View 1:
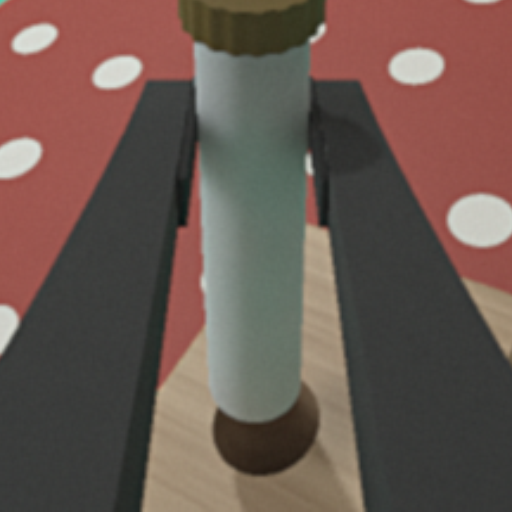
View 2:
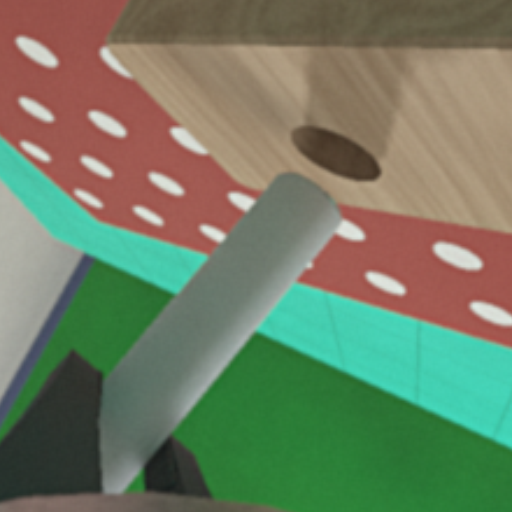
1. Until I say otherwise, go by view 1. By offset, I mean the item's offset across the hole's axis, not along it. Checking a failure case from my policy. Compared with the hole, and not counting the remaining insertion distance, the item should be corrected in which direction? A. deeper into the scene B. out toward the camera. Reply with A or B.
B

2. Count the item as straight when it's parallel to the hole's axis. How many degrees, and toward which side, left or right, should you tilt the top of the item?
11 degrees, left

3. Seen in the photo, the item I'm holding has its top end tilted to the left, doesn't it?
No
